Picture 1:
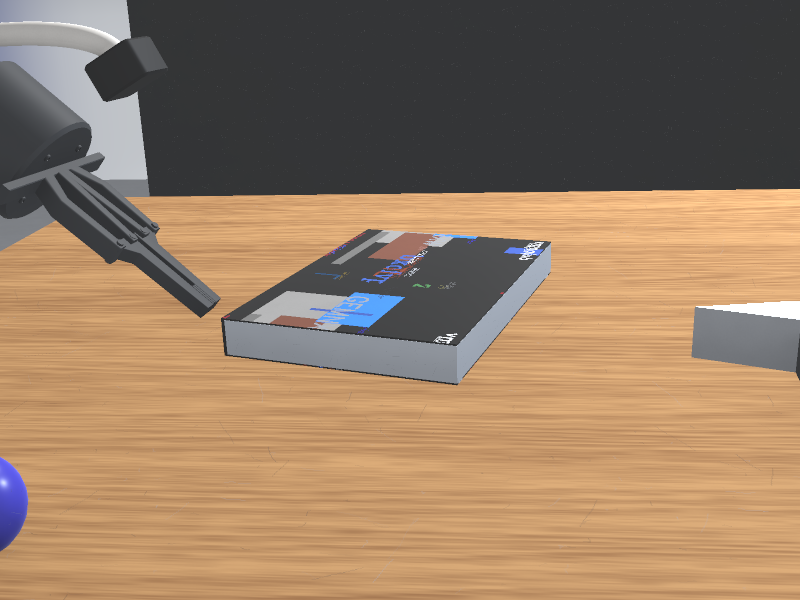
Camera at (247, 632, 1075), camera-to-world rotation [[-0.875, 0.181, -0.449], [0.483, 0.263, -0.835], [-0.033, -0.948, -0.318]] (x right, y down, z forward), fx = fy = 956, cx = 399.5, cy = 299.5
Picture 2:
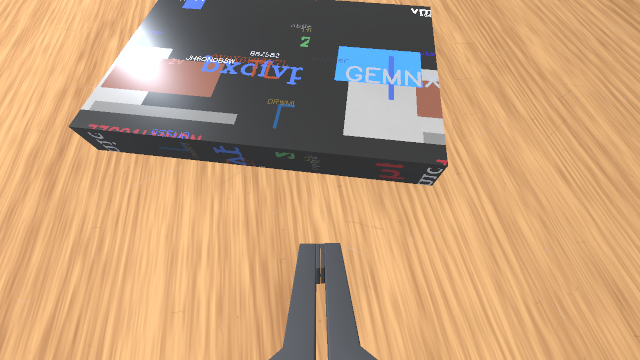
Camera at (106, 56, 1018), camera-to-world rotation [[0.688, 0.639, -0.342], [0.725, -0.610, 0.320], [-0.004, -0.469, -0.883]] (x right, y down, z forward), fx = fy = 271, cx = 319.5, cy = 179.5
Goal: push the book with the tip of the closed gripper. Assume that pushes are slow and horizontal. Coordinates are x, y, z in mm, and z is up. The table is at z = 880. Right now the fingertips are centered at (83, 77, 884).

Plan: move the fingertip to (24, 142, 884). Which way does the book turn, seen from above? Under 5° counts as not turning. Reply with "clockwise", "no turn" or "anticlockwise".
anticlockwise

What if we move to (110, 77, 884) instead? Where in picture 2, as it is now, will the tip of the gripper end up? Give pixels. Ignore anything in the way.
(360, 294)

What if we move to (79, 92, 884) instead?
(334, 225)

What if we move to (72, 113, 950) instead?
(374, 102)
